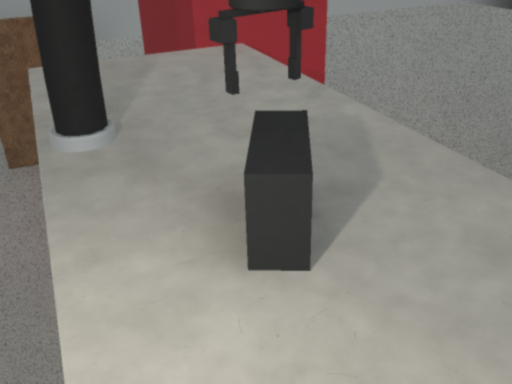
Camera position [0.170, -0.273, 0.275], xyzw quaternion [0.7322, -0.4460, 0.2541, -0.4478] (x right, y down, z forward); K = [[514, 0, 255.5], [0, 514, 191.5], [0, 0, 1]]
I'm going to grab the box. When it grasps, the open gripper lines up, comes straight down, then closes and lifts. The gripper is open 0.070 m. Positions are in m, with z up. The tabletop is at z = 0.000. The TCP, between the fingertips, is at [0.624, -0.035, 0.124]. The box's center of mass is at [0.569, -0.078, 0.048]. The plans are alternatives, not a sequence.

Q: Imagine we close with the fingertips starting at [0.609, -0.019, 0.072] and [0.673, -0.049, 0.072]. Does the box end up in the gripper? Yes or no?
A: No

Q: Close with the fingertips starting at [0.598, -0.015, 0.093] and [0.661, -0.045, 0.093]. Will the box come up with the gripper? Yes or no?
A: No

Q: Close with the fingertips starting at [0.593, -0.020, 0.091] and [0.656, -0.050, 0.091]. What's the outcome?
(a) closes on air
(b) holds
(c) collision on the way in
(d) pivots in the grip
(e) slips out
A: e

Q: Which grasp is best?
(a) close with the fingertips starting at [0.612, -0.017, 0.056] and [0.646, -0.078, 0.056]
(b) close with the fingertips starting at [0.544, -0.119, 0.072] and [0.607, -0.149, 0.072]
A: (a)

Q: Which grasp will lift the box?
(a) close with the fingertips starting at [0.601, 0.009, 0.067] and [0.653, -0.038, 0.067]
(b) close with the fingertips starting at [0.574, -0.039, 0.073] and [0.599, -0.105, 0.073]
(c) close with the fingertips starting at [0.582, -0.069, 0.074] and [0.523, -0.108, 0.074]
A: (b)

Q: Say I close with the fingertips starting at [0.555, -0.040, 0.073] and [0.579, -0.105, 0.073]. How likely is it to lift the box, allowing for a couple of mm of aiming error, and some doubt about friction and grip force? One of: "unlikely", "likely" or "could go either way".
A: could go either way
